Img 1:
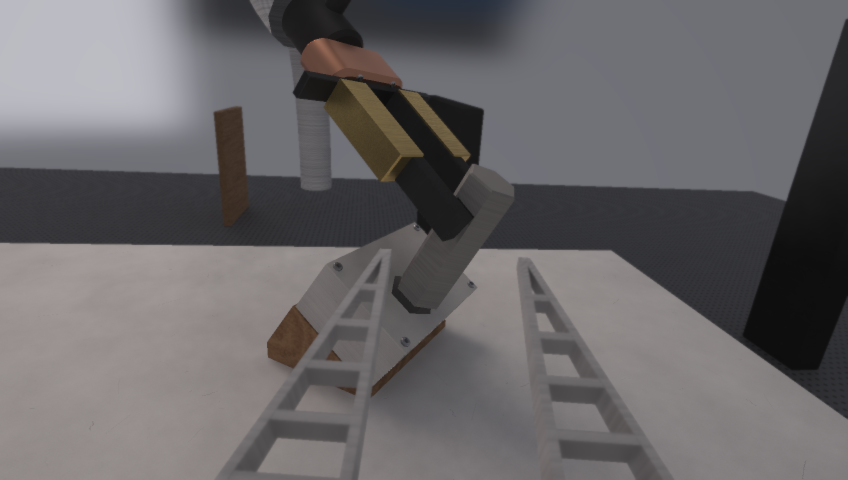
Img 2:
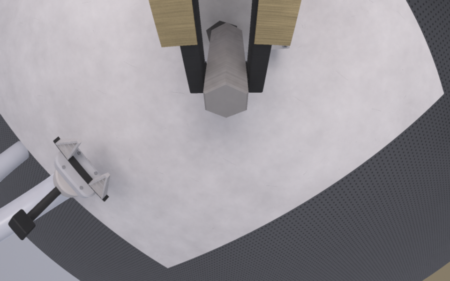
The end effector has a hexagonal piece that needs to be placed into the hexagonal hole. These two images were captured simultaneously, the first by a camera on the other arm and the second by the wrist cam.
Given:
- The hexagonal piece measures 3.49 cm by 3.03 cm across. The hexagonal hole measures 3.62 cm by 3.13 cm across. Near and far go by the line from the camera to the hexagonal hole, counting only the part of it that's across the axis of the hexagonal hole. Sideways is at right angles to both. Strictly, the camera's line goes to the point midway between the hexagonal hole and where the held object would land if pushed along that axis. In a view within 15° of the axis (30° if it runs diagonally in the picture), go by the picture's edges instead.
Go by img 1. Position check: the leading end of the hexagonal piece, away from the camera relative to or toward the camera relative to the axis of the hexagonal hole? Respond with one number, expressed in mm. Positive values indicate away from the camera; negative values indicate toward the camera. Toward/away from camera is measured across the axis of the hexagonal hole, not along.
+3

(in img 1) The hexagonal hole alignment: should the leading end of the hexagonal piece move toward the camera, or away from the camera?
Toward
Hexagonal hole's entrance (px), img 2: x=222, y=35

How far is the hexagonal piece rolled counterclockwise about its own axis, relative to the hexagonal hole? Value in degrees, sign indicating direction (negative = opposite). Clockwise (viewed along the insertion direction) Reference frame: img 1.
-9

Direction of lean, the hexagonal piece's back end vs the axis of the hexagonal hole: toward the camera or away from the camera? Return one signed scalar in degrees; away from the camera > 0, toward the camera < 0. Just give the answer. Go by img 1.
+1
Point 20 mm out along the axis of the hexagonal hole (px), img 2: x=222, y=46
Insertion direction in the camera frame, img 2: [0.00, -0.88, 0.47]
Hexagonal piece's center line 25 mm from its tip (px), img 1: x=435, y=267
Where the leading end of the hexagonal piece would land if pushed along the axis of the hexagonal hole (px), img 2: x=226, y=35

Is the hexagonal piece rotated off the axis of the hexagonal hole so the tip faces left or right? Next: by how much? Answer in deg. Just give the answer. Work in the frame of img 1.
8° right

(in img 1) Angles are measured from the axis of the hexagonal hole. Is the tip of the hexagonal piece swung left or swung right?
It's swung right.
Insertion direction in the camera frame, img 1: [-0.56, 0.65, 0.52]
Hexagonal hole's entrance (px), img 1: x=412, y=294
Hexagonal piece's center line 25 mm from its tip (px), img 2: x=226, y=49
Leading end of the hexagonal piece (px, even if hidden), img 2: x=226, y=37
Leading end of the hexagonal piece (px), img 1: x=418, y=292
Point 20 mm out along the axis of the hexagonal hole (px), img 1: x=428, y=277
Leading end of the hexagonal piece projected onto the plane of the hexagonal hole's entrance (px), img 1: x=416, y=294

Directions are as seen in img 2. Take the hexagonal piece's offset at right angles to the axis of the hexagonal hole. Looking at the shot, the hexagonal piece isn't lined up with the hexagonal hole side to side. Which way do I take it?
Left
